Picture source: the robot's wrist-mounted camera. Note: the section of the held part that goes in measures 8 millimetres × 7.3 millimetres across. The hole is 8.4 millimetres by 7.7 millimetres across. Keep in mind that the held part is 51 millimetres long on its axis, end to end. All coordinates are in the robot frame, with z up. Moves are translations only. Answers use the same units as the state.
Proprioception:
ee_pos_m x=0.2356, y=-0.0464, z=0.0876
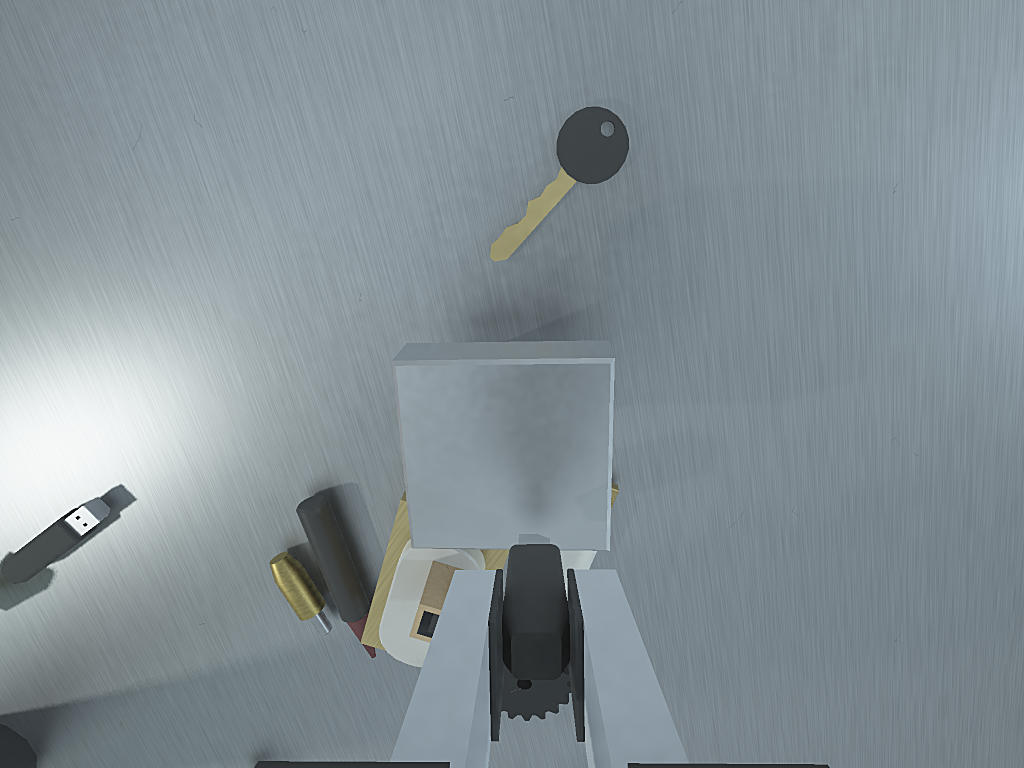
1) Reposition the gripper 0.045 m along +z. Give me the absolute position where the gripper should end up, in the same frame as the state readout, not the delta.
x=0.2356, y=-0.0464, z=0.1326
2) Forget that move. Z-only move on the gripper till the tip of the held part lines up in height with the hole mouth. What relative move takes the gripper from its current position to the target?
x=0.0000, y=0.0000, z=-0.0088
